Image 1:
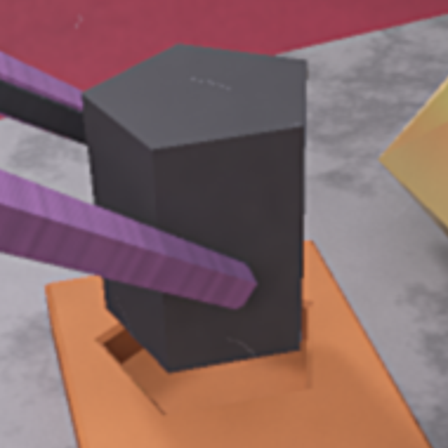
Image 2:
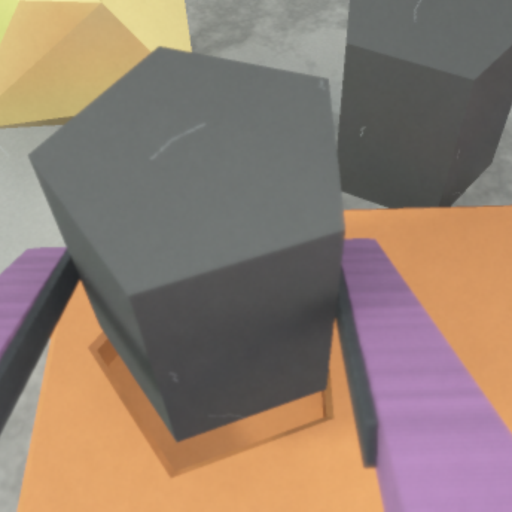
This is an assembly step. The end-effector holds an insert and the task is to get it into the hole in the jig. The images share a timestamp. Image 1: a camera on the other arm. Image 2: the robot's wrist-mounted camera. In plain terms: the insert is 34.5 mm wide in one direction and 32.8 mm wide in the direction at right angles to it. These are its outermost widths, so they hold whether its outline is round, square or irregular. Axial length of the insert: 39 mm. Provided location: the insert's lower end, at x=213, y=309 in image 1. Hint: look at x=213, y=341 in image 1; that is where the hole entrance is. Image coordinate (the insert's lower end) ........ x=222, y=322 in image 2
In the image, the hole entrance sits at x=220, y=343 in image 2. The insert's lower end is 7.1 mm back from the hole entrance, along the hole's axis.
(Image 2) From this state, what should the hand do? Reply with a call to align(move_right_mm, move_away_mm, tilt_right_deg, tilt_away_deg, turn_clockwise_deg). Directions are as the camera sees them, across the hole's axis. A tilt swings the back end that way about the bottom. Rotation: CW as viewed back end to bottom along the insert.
align(-0.7, 0.2, 0, 0, 0)
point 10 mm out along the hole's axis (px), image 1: x=211, y=292
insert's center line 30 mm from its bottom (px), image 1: x=206, y=145
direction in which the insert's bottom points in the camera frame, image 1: [0.06, 0.77, 0.64]
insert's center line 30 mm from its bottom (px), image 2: x=205, y=199
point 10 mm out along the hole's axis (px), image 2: x=215, y=312
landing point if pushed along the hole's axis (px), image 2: x=225, y=343
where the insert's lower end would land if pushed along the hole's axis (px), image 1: x=214, y=344
